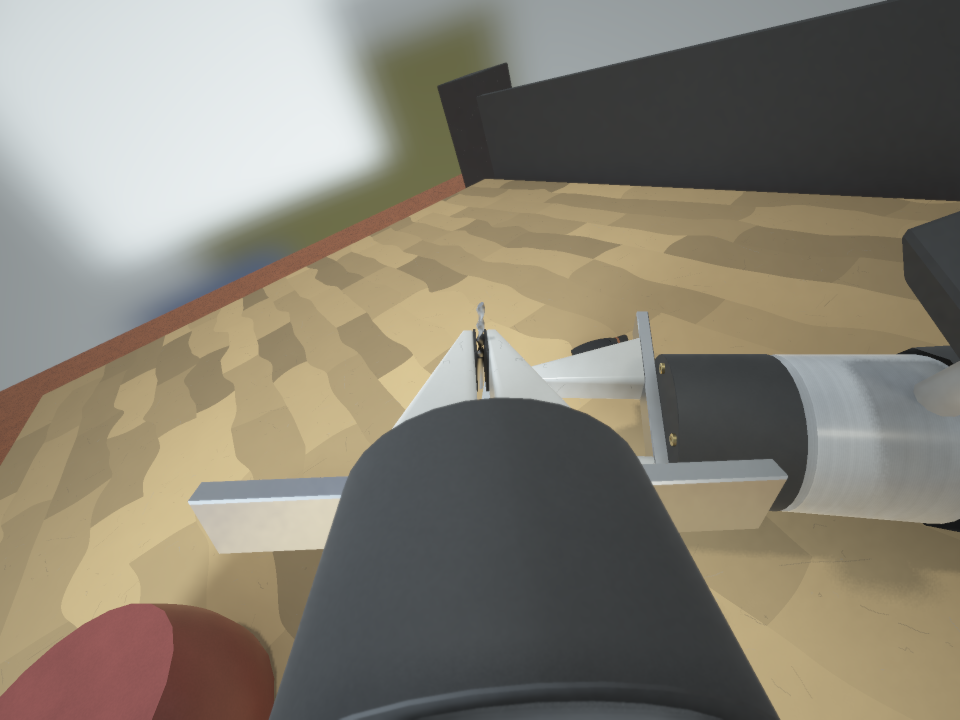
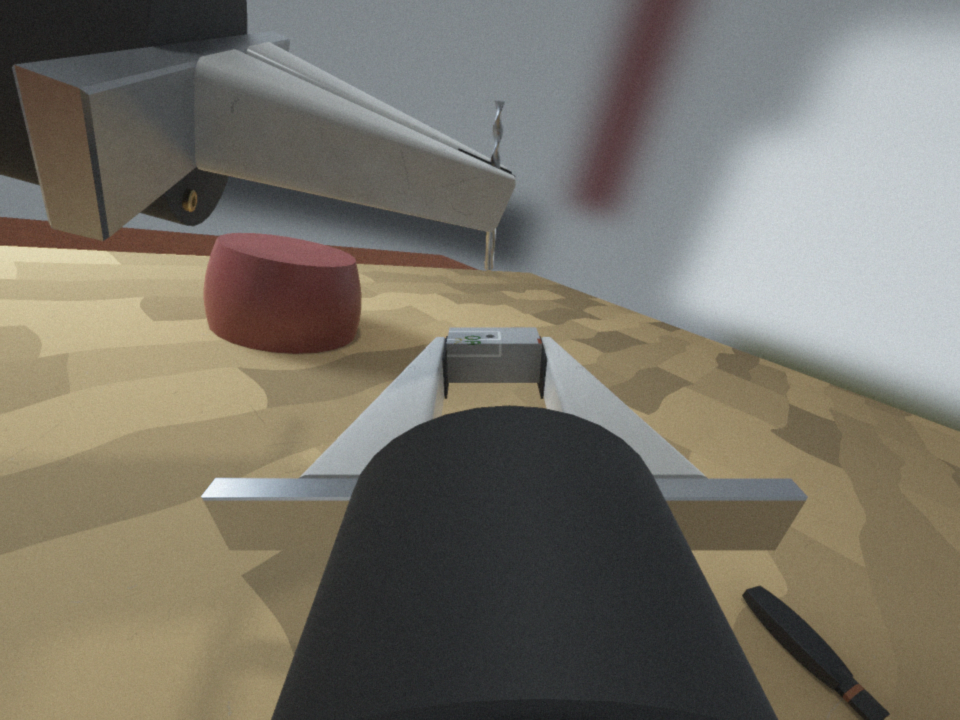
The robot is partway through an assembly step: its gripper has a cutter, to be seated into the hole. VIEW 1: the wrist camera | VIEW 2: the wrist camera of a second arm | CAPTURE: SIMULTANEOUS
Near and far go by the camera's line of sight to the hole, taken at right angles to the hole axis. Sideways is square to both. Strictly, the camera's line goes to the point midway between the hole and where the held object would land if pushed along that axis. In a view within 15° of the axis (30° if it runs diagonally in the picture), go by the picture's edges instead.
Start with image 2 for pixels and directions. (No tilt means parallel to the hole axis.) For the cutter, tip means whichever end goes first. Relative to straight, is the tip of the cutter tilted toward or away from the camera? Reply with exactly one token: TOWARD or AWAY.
AWAY
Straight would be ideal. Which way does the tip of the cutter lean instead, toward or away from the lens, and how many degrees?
Away from the lens, 16°
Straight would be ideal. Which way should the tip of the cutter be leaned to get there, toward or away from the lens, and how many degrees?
Toward the lens, 16°
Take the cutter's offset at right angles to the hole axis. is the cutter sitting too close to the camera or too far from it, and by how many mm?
too far from the camera, 2 mm
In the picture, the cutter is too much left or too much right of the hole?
Too much left
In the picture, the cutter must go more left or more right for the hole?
More right
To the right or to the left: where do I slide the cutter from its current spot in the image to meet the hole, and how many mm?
To the right, 1 mm
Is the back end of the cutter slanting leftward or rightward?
It slants rightward.
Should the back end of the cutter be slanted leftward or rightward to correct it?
It should be slanted leftward.
